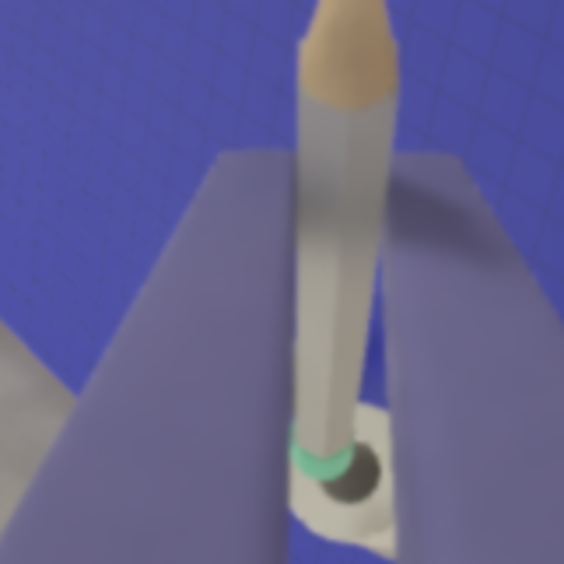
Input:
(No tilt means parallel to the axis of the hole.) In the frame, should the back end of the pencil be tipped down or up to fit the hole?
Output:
down
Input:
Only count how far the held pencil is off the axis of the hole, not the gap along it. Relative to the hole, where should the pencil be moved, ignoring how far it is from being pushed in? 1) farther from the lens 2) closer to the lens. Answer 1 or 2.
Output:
1
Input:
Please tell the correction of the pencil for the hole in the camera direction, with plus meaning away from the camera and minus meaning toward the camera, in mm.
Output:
+1 mm
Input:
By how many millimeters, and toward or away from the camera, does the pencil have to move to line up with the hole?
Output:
1 mm away from the camera.
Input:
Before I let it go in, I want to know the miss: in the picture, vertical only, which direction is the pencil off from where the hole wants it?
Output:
Up
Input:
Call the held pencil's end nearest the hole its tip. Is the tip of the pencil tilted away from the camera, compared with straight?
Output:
Yes
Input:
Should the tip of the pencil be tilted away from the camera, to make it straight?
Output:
No
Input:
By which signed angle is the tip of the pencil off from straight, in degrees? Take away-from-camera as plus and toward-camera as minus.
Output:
+14°
